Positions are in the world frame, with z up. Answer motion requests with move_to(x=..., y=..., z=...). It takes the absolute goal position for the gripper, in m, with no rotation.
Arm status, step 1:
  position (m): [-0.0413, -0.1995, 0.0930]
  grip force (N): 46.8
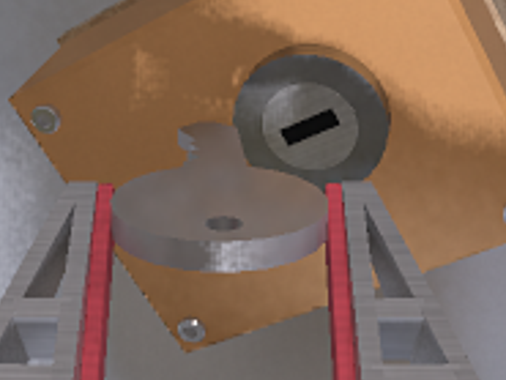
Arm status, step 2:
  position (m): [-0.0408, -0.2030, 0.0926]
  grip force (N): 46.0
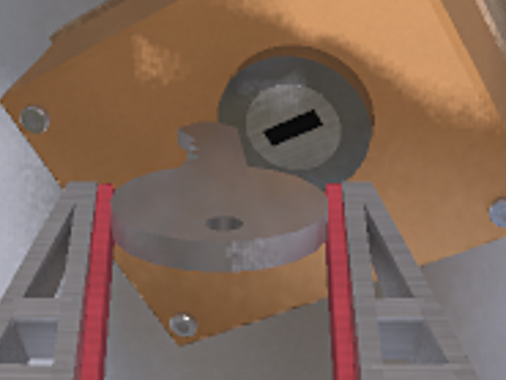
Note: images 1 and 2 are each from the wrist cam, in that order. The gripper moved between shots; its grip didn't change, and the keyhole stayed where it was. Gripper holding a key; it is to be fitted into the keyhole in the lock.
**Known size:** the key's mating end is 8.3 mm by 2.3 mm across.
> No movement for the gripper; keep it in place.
move_to(x=-0.0408, y=-0.2030, z=0.0926)
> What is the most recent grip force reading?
46.0 N
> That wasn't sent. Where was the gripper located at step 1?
[-0.0413, -0.1995, 0.0930]
